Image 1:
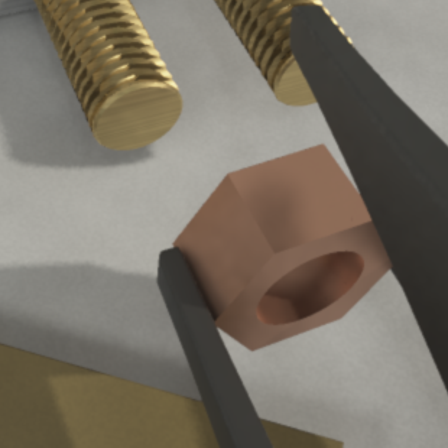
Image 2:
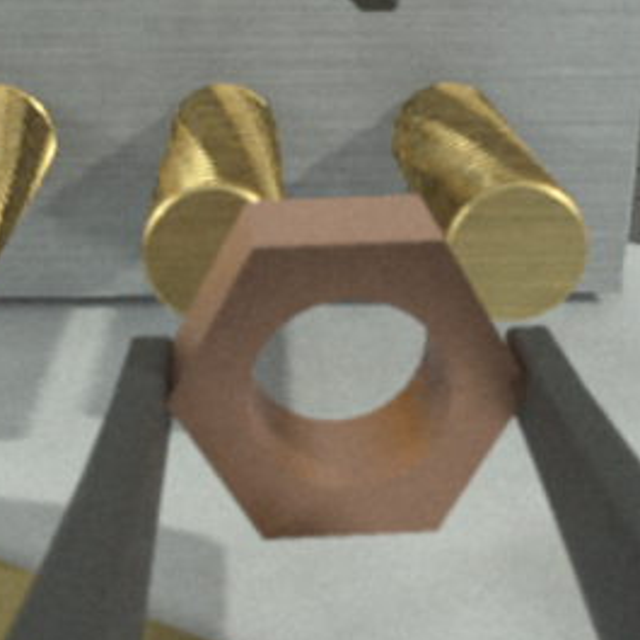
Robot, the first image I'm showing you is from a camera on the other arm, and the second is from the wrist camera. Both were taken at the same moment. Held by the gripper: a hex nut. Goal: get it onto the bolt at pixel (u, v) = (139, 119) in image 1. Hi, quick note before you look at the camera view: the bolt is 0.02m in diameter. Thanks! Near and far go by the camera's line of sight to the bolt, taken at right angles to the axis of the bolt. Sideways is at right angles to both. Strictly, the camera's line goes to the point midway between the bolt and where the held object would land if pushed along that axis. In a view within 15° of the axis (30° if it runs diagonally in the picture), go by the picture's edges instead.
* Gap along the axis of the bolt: 27.8 mm
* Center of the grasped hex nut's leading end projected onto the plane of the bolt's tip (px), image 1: (204, 105)
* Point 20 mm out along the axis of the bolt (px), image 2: (210, 308)
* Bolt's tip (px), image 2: (214, 256)
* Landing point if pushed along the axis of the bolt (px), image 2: (322, 260)

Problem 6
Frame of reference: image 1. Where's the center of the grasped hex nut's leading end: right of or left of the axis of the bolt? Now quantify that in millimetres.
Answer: Right, 12.9 mm

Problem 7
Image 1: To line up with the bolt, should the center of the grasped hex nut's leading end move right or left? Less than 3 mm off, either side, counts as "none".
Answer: Left

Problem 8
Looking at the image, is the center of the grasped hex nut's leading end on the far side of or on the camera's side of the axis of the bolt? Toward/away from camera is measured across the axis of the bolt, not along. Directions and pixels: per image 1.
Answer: Far side
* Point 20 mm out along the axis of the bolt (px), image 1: (177, 196)
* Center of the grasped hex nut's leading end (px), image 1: (264, 212)
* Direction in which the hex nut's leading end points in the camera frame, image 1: [-0.35, -0.66, 0.66]
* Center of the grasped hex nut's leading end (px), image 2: (334, 336)
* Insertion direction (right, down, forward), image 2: [-0.03, -0.40, 0.91]
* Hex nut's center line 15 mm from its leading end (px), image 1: (304, 279)

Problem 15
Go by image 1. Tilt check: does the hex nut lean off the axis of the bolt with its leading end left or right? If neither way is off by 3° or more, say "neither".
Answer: neither

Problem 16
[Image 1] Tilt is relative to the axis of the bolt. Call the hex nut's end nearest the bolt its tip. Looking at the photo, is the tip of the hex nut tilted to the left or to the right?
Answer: To the left.
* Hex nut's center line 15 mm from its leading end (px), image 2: (348, 389)

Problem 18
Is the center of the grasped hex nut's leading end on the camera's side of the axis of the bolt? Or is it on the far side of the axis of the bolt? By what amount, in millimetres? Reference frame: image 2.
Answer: Far side, 1.2 mm
